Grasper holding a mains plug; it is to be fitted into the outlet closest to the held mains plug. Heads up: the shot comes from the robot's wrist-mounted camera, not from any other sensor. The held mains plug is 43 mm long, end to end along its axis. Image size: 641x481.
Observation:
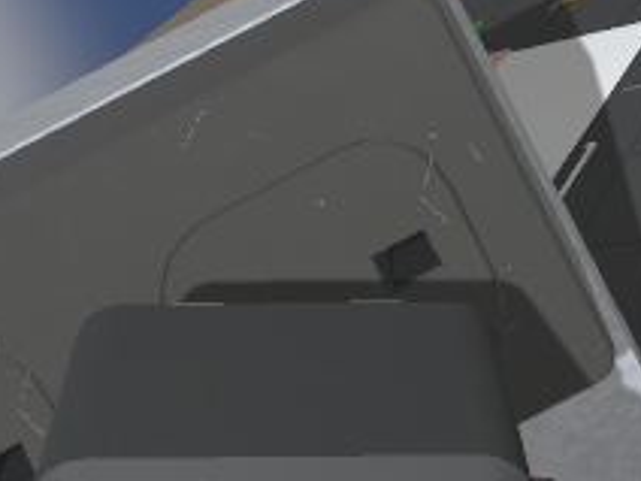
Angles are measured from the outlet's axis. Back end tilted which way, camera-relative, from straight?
Away from the camera.
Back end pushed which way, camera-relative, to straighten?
Toward the camera.
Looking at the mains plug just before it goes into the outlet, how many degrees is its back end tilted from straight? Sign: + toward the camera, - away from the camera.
-5°
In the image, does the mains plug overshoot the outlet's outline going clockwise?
Yes.
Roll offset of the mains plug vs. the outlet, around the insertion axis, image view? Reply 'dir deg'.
cw 27
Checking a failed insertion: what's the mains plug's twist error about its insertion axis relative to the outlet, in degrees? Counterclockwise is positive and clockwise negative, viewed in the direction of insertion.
-27°
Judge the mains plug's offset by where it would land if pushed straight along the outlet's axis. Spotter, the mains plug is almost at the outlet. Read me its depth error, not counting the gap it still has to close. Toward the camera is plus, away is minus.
+1.8 mm
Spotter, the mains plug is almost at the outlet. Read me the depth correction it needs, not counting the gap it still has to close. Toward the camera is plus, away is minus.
-1.8 mm
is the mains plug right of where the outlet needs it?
no
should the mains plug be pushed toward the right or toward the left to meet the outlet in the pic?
toward the right
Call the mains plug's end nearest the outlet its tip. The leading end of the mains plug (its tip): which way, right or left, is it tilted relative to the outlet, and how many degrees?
Left, 2°
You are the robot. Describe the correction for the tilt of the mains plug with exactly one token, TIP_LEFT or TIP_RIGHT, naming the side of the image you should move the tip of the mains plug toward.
TIP_RIGHT
